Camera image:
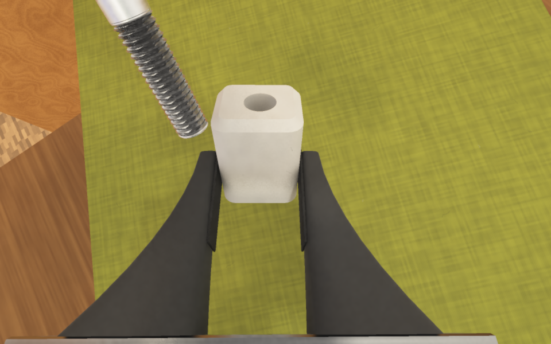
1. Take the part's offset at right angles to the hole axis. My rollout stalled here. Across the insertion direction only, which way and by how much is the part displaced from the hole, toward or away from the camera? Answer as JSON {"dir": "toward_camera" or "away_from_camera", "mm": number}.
{"dir": "toward_camera", "mm": 10.8}

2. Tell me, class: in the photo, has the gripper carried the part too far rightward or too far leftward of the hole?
It has carried it too far leftward.

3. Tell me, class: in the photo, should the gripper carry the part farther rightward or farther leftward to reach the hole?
It should carry it farther rightward.

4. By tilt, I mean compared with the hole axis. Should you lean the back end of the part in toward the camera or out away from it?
toward

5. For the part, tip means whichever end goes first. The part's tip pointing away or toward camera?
toward

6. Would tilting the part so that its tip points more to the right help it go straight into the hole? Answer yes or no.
no

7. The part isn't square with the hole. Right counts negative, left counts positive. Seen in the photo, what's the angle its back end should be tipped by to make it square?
-14.1°

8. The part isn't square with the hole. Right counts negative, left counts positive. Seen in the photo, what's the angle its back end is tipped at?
14.1°
